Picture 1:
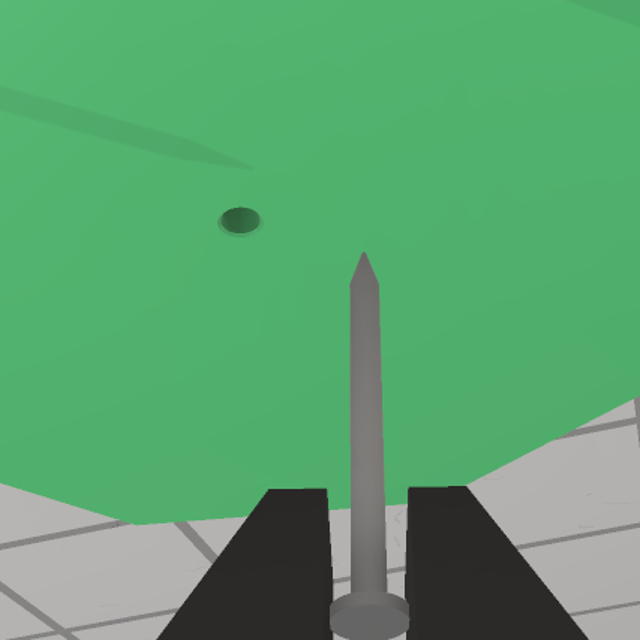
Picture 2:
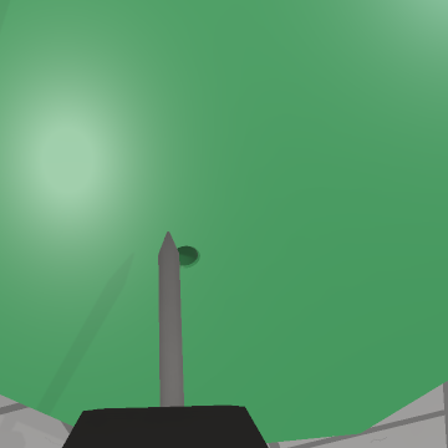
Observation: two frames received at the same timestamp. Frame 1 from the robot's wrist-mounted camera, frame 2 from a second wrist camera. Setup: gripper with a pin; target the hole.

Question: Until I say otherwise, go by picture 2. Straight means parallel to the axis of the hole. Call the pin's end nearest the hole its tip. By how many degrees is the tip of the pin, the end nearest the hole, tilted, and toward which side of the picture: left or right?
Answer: 5° to the right
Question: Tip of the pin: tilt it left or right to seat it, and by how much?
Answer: Left by 5°
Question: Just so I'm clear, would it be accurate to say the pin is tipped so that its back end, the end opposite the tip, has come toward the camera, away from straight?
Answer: No
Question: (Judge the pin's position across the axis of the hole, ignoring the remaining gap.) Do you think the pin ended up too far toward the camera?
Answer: Yes
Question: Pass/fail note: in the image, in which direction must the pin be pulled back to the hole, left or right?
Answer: Right
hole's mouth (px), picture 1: [240, 222]
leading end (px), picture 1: [363, 253]
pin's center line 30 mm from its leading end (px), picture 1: [368, 569]
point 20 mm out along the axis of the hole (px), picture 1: [247, 413]
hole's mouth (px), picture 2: [185, 257]
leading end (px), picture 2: [168, 232]
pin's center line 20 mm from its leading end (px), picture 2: [171, 370]
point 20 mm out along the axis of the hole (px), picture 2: [204, 372]
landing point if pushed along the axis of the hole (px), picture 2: [162, 197]
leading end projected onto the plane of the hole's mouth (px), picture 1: [357, 195]
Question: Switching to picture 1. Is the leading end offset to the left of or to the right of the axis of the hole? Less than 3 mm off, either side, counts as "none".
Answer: right
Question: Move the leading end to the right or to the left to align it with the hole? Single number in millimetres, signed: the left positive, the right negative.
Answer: 10
